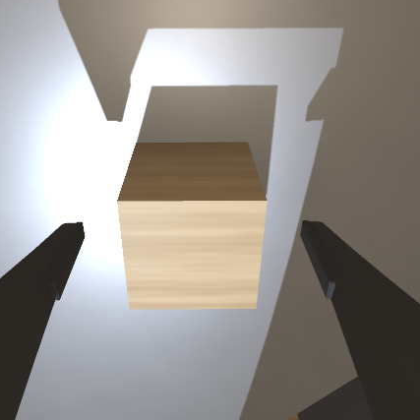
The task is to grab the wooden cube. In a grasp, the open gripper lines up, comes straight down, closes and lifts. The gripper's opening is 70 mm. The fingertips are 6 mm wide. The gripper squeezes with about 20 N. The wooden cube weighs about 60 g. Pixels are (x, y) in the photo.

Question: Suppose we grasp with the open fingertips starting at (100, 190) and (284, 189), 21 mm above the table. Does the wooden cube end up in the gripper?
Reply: Yes.
